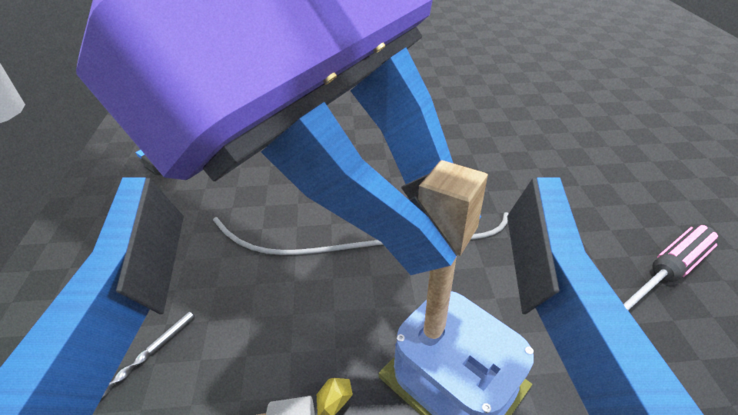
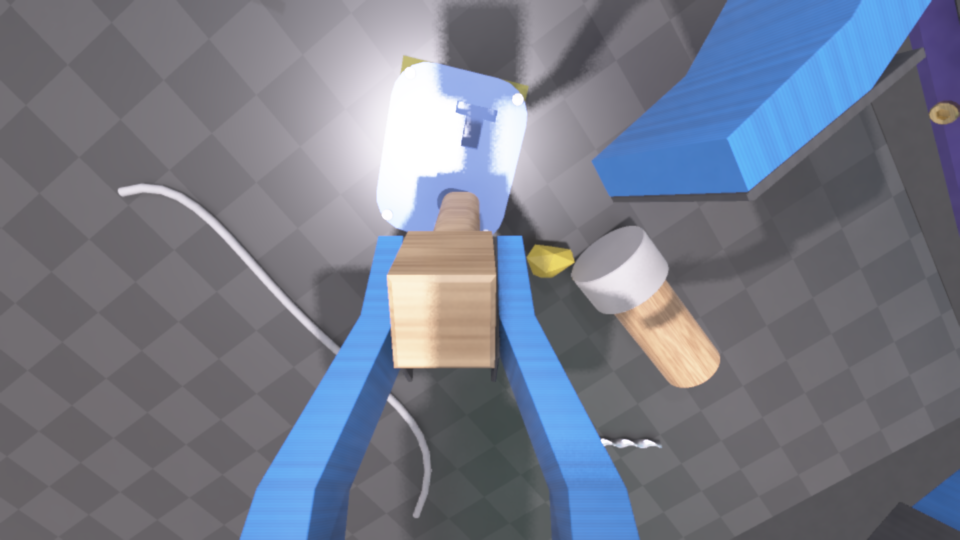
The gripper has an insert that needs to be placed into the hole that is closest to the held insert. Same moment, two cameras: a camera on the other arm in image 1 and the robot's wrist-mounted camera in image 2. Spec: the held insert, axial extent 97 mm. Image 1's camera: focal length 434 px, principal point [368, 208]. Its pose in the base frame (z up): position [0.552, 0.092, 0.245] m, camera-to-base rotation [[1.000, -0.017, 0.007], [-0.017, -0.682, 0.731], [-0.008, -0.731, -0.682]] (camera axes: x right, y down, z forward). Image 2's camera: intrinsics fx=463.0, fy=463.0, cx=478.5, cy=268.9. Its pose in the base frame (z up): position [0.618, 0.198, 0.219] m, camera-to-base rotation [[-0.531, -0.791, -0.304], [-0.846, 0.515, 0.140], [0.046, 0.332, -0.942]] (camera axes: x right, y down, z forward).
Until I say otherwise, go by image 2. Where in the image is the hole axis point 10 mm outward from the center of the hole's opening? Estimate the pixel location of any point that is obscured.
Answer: [457, 208]

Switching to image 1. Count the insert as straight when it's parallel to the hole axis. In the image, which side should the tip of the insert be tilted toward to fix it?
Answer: Left

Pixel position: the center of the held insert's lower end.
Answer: [434, 328]

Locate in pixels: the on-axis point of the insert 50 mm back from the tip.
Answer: [443, 262]

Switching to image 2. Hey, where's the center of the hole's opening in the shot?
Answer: [457, 203]

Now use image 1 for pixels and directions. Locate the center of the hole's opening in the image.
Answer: [431, 333]

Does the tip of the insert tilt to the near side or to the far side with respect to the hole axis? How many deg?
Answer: Near side, 3.2 degrees

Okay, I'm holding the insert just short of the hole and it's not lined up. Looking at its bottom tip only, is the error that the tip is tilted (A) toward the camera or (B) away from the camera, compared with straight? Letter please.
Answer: A

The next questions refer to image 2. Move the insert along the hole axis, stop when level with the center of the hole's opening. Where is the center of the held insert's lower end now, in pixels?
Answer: [460, 199]

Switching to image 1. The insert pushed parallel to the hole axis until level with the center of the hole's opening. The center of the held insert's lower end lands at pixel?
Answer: [433, 336]

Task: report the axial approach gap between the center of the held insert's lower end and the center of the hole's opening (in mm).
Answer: 8.3 mm

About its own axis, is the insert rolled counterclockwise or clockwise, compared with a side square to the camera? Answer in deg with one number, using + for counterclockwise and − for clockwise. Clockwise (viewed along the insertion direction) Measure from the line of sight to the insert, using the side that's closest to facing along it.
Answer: -18.3

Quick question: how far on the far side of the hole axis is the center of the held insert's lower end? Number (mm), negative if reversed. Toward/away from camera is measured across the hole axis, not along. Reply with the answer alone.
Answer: -1.9

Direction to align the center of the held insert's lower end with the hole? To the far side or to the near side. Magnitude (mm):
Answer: Far side, 1.9 mm

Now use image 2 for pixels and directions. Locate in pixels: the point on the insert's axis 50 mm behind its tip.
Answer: [454, 245]

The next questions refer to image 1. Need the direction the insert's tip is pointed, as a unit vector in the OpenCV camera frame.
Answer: [0.02, 0.77, 0.64]

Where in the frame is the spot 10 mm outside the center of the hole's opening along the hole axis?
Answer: [433, 323]

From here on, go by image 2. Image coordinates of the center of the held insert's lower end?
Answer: [461, 203]

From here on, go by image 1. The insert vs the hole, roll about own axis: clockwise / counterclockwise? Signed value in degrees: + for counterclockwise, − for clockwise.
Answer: 12.6

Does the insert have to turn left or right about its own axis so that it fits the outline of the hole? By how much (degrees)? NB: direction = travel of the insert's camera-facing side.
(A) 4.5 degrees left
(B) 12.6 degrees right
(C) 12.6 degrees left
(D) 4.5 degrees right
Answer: C

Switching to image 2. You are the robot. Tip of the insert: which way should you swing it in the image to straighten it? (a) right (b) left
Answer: b

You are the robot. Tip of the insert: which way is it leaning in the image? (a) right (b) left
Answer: a

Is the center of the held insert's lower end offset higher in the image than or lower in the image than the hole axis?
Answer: Higher

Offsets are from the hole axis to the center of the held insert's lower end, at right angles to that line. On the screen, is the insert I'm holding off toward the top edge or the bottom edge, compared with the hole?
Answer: top
